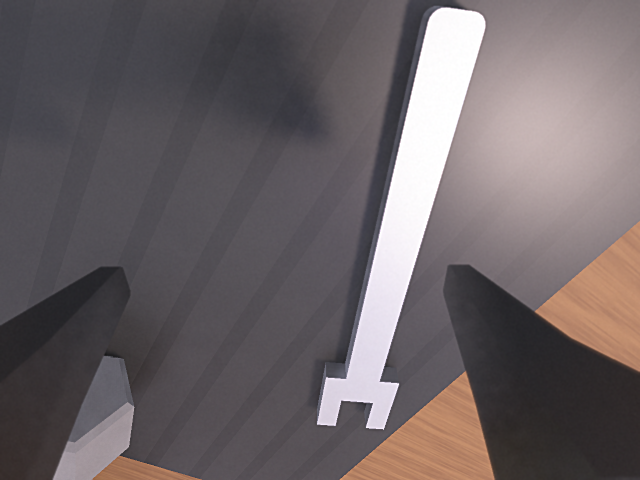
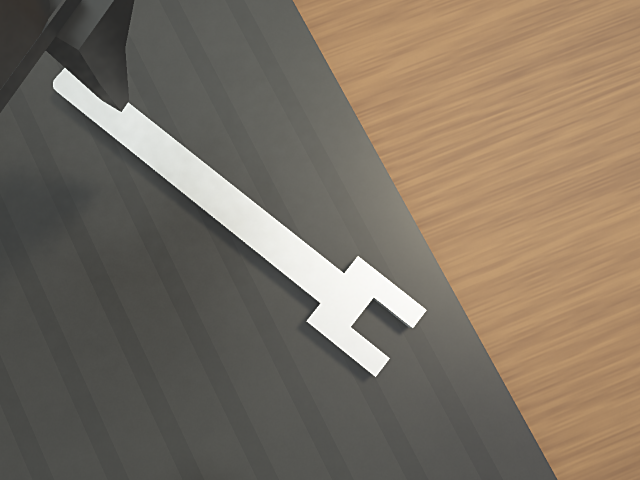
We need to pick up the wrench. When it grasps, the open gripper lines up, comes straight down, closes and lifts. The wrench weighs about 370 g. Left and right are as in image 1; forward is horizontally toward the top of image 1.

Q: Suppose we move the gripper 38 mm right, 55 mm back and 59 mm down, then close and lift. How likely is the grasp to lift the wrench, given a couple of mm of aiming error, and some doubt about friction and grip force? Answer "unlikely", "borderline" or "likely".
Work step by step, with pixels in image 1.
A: Open fingertips: (286, 294) and (475, 293)
Their height above the table: 7 mm
Way in: clear.
The fingers overlap it by 4 mm from their tips.
Width at the pads: 18 mm
Once gripped, the pads press on it about 5° from head-on.
Weight: about 370 g
Center of mass: (382, 292), 0 mm horizontally from the middle of where it's gripped
The pads can hold that.
Answer: likely

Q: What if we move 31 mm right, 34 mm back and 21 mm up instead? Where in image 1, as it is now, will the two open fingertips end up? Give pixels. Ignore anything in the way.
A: (237, 422) and (554, 421)

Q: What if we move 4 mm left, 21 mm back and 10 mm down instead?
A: (141, 310) and (413, 309)
